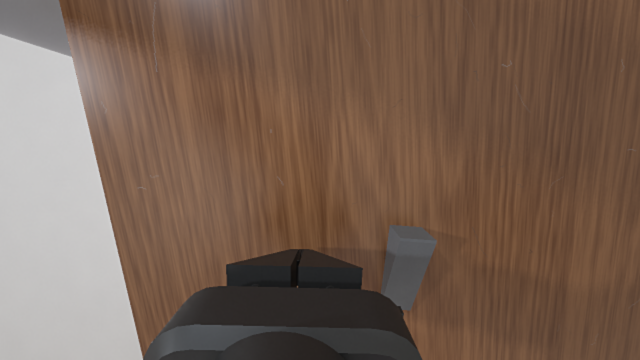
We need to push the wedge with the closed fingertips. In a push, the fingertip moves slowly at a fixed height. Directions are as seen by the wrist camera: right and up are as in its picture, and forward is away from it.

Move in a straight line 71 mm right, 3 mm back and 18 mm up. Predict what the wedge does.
It slides, and turns clockwise by about 30° (seen from above).

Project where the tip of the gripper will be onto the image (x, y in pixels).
[405, 235]

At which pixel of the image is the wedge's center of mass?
[405, 262]

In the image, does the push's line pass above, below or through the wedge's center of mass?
Above it

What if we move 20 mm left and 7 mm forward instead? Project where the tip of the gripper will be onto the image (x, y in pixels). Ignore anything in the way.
[274, 257]

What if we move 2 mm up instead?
[301, 257]

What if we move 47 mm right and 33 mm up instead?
[369, 213]

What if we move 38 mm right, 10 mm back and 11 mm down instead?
[359, 283]

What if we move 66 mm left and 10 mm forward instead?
[211, 256]
